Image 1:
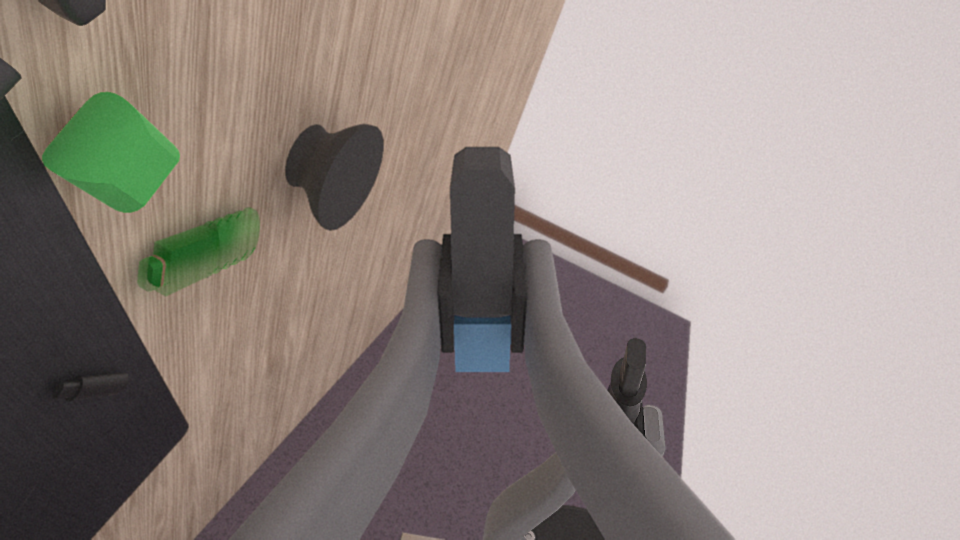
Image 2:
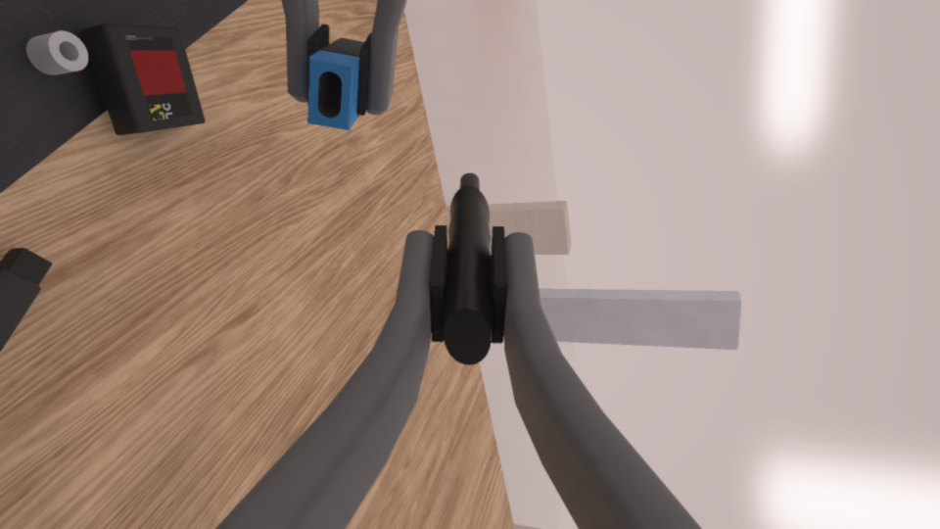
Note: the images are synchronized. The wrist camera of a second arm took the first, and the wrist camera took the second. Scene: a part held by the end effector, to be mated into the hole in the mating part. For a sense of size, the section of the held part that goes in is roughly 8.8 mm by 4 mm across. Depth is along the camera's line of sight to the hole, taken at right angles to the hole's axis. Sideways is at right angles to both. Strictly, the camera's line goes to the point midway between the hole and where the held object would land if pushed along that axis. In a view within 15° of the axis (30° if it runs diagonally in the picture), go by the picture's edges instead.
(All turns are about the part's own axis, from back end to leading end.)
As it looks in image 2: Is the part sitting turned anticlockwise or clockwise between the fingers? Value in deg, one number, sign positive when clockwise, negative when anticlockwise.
-4

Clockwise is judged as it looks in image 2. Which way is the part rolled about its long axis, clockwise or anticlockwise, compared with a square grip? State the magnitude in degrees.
Anticlockwise, 4°

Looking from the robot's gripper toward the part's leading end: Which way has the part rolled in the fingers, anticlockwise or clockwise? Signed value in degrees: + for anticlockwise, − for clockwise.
4
